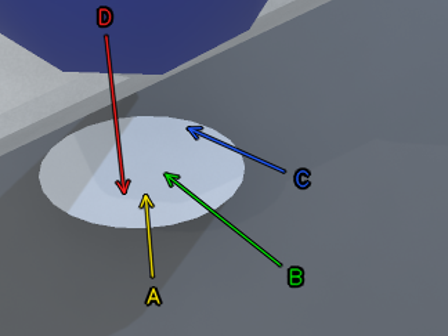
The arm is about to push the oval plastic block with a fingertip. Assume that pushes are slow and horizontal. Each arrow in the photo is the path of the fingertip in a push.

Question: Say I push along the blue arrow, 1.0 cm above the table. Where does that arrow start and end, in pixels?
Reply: From (284, 171) to (189, 128)

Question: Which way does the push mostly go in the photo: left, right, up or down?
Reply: left

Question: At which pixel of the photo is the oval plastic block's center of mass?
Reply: (143, 173)

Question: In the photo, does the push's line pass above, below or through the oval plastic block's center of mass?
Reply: Above it

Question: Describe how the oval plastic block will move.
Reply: It slides, and turns counterclockwise by about 25° (seen from above).
